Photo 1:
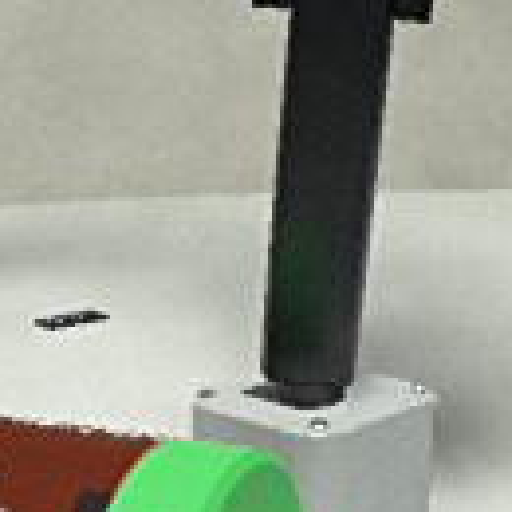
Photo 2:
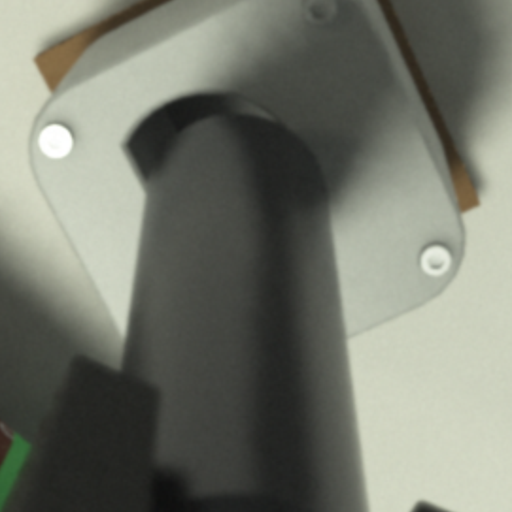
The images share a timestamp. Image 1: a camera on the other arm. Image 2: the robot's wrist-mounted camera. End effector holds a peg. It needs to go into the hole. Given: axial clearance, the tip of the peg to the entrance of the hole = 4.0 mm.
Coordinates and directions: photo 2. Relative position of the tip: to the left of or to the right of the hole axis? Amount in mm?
3.8 mm right

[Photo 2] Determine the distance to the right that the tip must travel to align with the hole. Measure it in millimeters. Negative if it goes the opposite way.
-3.8

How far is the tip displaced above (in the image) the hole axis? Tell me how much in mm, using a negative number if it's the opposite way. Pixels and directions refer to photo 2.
-0.4

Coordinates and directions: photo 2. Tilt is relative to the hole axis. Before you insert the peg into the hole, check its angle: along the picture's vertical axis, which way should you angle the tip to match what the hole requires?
Down

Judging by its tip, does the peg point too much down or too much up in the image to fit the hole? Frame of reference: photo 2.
up

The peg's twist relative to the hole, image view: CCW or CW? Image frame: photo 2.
CCW

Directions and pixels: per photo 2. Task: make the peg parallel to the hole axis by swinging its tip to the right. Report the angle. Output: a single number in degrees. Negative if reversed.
3

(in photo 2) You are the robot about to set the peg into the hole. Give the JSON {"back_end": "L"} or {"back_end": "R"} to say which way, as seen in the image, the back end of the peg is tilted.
{"back_end": "R"}
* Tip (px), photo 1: (306, 377)
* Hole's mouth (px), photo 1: (291, 394)
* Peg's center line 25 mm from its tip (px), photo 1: (316, 278)
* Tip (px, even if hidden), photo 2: (236, 199)
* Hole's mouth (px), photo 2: (209, 188)
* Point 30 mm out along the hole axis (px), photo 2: (193, 251)
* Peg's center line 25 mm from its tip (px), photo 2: (236, 272)
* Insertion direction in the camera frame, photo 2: [0.05, -0.42, 0.91]
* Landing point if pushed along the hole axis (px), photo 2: (238, 192)
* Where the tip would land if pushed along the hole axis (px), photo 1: (306, 392)

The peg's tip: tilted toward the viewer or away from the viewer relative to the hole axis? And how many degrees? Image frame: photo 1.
4° away
